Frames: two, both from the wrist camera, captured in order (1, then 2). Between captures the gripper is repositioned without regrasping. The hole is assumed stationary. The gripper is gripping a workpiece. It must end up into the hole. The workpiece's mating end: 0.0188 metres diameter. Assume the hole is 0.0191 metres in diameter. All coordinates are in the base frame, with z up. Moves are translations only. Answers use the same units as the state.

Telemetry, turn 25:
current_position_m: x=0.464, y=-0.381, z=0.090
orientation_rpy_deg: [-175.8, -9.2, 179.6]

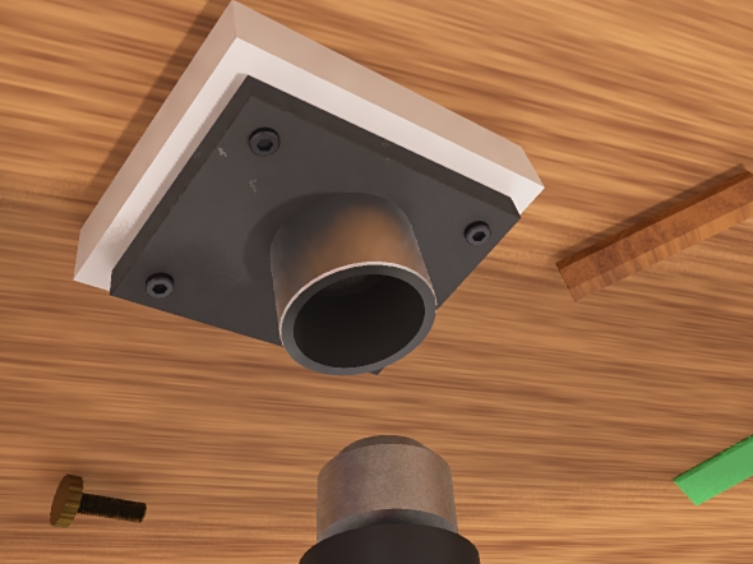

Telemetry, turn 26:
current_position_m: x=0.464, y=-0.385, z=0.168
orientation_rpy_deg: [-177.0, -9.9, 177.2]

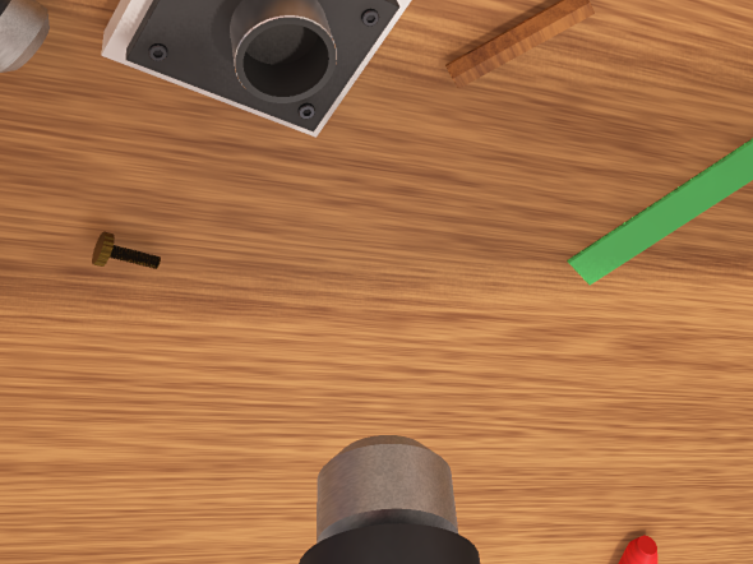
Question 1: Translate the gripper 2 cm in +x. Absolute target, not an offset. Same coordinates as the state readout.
x=0.484, y=-0.385, z=0.168
